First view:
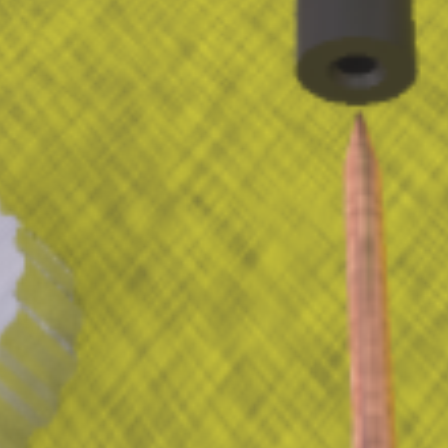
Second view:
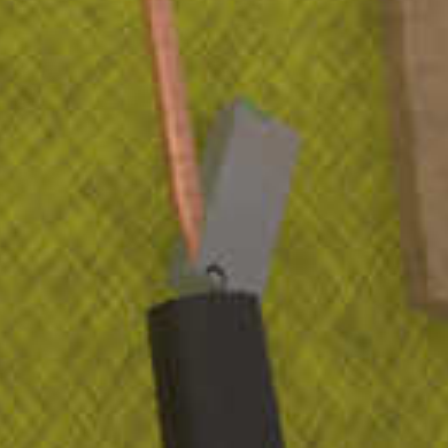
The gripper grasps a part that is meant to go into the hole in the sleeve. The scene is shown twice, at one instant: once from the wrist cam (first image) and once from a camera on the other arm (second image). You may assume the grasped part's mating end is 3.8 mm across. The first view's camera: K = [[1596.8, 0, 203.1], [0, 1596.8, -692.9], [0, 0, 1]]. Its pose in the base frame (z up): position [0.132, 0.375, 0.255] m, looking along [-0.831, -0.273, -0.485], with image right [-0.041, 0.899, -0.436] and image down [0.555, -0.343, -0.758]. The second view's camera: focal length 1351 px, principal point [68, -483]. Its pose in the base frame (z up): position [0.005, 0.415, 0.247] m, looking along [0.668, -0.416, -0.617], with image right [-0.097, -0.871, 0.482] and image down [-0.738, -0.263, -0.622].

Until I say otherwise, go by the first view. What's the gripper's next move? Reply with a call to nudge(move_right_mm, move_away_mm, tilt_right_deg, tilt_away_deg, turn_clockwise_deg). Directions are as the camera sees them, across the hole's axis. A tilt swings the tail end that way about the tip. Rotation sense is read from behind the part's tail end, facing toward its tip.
nudge(-0.1, 0.0, 0, 0, 0)
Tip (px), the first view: [359, 113]
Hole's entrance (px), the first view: [356, 71]
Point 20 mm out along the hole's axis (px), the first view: [365, 278]
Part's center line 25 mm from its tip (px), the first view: [372, 392]
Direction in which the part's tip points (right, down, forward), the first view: [0.04, -0.56, 0.83]
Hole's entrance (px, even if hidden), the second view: [202, 306]
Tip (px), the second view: [195, 262]
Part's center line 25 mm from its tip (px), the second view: [162, 40]
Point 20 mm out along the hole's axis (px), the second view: [174, 118]
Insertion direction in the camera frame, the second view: [0.10, 0.73, -0.67]
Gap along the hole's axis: 4.4 mm
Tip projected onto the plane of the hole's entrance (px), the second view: [201, 306]
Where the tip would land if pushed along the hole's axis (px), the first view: [357, 71]

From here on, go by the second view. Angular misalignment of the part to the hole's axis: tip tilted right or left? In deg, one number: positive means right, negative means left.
0
